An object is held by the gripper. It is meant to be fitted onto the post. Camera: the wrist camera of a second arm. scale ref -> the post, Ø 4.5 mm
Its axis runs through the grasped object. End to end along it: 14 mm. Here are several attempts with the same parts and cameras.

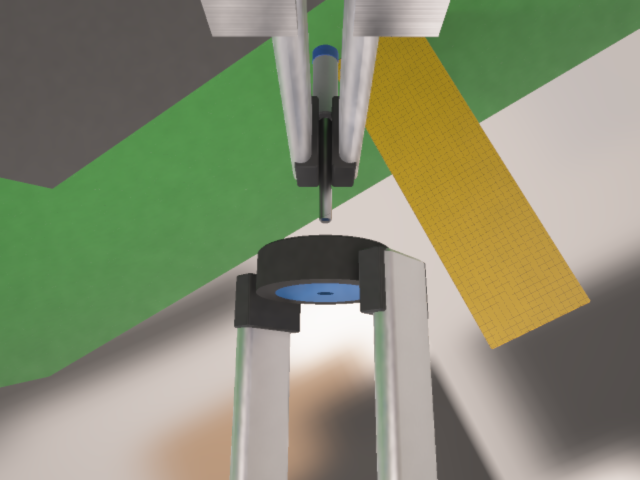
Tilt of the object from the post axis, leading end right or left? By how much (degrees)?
0°

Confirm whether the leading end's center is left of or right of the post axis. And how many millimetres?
0 mm

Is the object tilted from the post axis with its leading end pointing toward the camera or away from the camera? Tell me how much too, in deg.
0°

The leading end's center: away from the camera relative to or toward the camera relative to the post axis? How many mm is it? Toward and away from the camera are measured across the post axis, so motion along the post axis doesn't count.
0 mm

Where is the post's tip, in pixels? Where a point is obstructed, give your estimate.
(325, 222)

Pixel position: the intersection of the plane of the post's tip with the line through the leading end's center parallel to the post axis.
(325, 222)

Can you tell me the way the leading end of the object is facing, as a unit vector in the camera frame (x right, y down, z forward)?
[0.00, -0.96, 0.30]

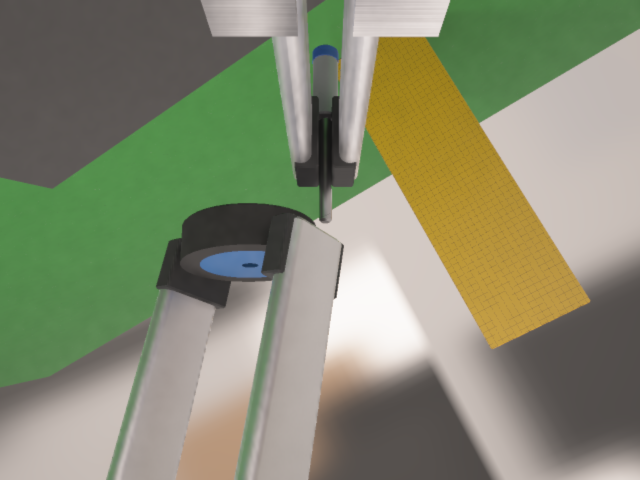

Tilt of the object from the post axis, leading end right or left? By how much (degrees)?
Left, 2°

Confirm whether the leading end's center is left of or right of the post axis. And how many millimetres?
Left, 26 mm

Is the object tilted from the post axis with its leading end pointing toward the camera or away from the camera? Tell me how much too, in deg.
Away, 2°

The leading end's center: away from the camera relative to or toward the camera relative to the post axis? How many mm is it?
Away, 3 mm

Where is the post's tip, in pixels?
(325, 222)

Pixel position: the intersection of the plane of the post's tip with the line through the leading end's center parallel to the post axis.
(250, 223)

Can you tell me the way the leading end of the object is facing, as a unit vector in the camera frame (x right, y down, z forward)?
[-0.04, -0.94, 0.33]

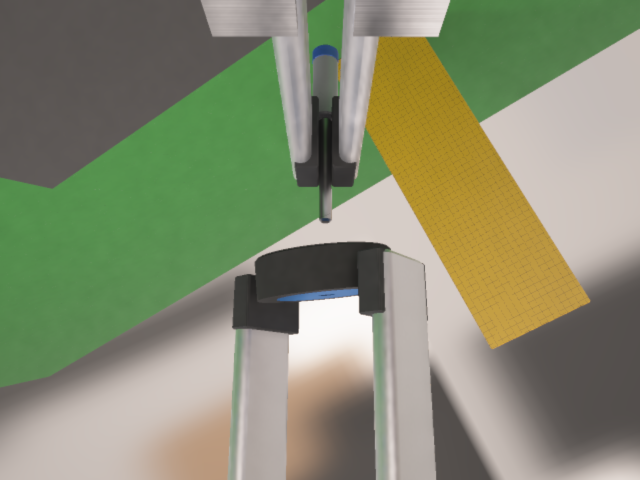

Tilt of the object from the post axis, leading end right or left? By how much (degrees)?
Left, 6°

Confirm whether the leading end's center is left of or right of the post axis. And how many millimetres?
Left, 1 mm

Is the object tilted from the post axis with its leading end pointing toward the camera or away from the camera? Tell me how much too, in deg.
Toward, 6°

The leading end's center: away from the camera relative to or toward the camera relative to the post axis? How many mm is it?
Toward, 1 mm

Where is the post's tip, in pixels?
(325, 222)

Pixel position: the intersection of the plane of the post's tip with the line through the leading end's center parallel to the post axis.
(322, 220)

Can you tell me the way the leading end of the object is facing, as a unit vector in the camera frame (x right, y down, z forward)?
[-0.10, -0.98, 0.19]

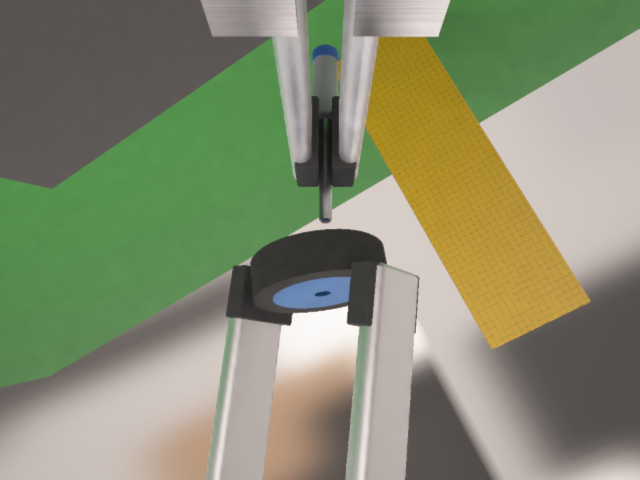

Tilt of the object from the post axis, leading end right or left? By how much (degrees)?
Left, 8°

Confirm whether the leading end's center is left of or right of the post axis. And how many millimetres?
Left, 3 mm

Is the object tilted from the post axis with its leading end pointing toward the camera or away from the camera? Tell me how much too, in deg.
Away, 6°

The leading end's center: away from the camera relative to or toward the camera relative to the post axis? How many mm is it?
Away, 2 mm

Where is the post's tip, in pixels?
(325, 222)

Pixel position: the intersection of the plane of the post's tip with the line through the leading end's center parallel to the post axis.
(317, 223)

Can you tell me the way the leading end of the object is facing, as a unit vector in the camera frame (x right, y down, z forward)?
[-0.14, -0.91, 0.39]

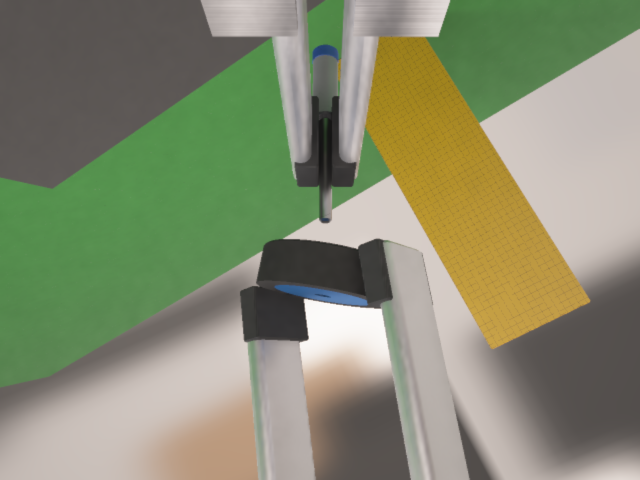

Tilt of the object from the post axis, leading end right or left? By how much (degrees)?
Right, 10°

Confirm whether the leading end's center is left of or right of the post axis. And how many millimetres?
Right, 1 mm

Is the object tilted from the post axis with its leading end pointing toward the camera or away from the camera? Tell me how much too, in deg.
Toward, 4°

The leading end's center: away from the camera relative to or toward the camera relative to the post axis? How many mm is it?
Away, 3 mm

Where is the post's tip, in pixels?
(325, 222)

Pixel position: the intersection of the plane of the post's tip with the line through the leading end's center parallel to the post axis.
(329, 224)

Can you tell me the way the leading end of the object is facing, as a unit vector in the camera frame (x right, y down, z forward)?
[0.17, -0.96, 0.23]

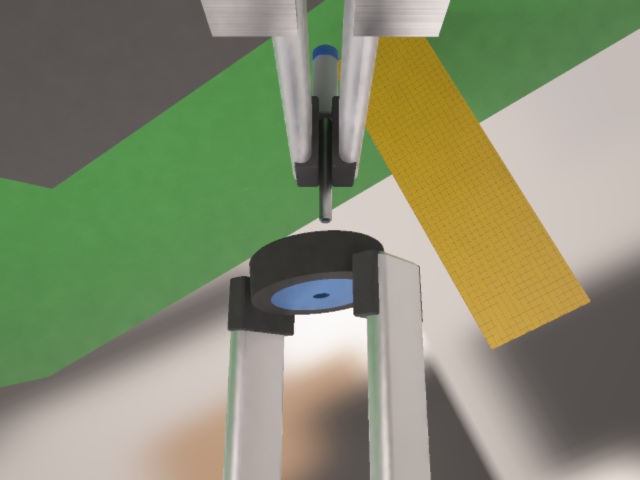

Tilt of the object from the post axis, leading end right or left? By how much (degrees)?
Left, 7°

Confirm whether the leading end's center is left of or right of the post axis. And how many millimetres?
Left, 3 mm

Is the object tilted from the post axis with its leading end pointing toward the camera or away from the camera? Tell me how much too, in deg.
Away, 6°

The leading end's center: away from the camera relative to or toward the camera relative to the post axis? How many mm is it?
Away, 1 mm

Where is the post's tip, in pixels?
(325, 222)

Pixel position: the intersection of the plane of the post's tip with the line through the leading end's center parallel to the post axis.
(316, 222)

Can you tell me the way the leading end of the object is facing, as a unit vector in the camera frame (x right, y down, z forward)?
[-0.12, -0.91, 0.40]

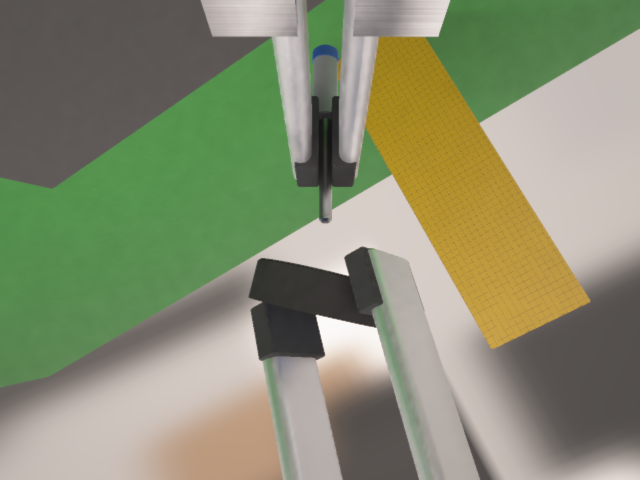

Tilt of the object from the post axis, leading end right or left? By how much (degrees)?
Right, 13°

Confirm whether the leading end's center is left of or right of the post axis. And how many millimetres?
Left, 1 mm

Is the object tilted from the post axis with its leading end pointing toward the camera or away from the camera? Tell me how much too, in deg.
Toward, 10°

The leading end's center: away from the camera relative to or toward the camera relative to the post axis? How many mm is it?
Away, 4 mm

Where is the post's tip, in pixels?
(325, 222)

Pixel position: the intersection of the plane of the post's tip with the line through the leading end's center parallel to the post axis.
(323, 225)

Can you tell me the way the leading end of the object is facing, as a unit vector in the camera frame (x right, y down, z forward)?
[0.23, -0.97, 0.13]

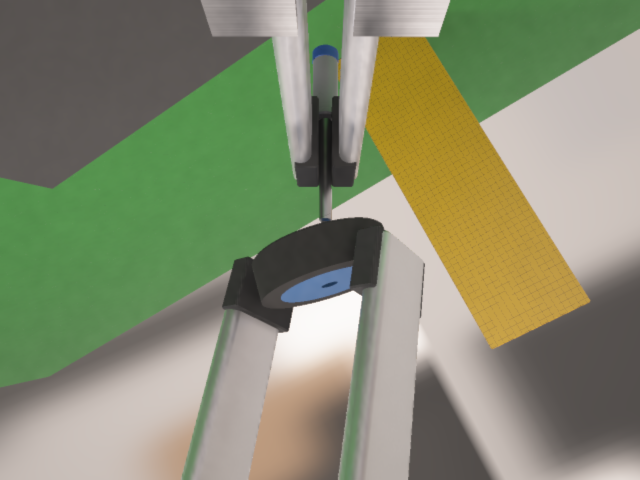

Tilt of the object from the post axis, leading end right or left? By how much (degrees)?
Left, 17°

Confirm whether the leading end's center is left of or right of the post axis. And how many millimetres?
Left, 3 mm

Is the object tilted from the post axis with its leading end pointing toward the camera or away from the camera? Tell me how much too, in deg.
Away, 2°

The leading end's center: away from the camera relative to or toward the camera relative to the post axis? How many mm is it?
Toward, 3 mm

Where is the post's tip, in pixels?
(325, 222)

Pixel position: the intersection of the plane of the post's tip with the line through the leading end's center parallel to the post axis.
(317, 219)

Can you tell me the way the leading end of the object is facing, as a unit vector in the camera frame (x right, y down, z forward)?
[-0.29, -0.90, 0.31]
